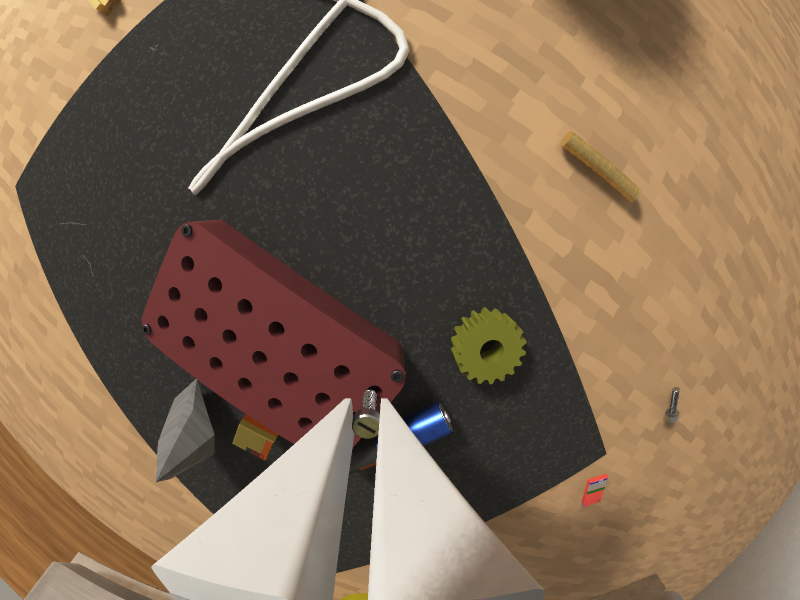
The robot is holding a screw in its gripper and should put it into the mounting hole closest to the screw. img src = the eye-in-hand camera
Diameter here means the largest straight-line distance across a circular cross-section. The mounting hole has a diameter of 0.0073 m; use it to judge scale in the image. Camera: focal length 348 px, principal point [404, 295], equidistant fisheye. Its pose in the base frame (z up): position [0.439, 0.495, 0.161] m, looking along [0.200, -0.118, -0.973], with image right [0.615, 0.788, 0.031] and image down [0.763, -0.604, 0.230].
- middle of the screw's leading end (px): [370, 395]
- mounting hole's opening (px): [374, 392]
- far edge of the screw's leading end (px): [369, 400]
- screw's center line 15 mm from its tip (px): [368, 413]
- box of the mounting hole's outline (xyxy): [366, 385, 382, 399]
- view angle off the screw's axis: 30 degrees
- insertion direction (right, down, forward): [-0.03, -0.23, 0.97]
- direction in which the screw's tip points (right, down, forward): [-0.03, -0.23, 0.97]
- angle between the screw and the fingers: 1 degree
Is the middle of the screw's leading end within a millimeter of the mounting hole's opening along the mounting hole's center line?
yes
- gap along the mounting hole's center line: 0.02 cm
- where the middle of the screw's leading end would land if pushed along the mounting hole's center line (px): [370, 394]
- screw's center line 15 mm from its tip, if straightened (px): [368, 413]
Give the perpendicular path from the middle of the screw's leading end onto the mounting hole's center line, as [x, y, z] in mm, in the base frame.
[0.2, 2.2, 0.0]
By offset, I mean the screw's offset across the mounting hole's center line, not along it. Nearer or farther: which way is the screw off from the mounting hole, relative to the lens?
Farther
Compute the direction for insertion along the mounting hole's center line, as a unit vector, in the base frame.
[0.00, 0.00, -1.00]
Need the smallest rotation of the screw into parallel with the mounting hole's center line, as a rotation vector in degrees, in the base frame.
[0, 0, 0]
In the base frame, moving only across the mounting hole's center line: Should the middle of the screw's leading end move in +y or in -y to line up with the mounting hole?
+y
